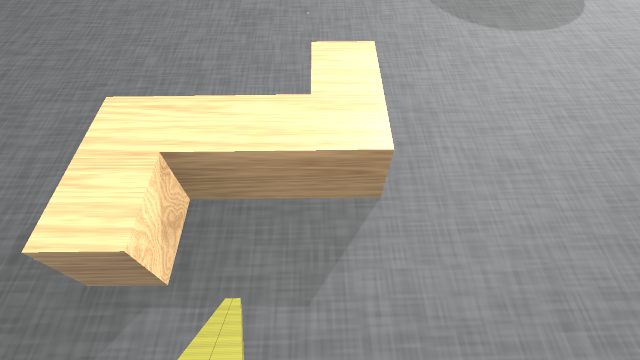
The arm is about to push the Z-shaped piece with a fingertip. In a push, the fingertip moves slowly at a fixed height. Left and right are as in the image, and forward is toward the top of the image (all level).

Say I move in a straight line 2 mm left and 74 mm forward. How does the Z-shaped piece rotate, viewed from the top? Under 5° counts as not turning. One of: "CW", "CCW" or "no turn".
no turn

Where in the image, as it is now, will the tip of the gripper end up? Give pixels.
(254, 142)

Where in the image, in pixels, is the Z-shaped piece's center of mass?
(248, 148)
